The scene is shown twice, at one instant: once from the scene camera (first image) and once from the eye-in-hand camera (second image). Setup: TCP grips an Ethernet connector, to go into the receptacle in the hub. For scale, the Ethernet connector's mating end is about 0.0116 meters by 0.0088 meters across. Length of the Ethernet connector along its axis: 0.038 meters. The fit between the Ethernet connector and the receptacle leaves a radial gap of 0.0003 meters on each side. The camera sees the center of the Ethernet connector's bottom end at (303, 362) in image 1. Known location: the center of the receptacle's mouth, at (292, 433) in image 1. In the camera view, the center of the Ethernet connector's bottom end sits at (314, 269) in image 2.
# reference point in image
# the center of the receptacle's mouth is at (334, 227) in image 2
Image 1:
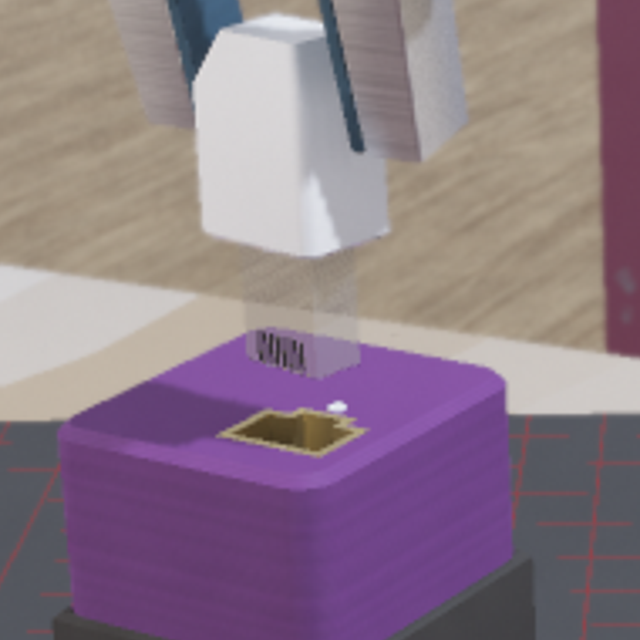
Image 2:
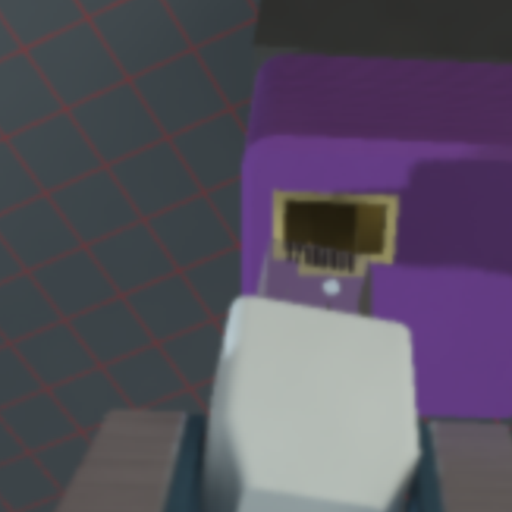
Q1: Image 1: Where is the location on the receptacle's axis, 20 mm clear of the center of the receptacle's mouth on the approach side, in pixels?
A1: (282, 266)

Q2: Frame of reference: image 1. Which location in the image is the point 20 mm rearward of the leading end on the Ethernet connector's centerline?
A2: (293, 191)

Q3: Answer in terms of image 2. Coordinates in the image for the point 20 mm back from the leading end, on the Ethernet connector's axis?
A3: (310, 388)

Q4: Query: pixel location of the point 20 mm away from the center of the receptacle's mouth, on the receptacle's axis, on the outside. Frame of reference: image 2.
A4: (331, 331)

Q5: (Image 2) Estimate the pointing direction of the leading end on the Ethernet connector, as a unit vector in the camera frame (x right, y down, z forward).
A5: [-0.01, -0.50, 0.86]

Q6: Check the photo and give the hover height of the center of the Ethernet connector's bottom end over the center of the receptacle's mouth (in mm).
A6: 9

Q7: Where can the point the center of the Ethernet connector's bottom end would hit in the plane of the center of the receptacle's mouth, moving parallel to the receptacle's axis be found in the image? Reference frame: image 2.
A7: (316, 226)

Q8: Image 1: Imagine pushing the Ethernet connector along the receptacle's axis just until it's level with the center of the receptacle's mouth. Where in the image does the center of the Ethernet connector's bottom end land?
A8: (307, 436)

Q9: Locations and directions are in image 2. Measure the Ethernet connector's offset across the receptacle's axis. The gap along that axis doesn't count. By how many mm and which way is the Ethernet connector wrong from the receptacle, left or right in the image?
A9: 2 mm left

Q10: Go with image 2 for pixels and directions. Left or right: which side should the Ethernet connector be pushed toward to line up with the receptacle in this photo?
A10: right

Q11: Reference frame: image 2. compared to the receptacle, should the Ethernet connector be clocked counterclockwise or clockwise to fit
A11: counterclockwise

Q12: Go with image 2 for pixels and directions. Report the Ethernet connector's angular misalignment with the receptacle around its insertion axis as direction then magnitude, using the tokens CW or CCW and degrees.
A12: CW 10

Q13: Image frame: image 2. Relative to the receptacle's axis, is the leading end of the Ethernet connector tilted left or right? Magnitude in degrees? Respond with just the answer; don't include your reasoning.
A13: 0°
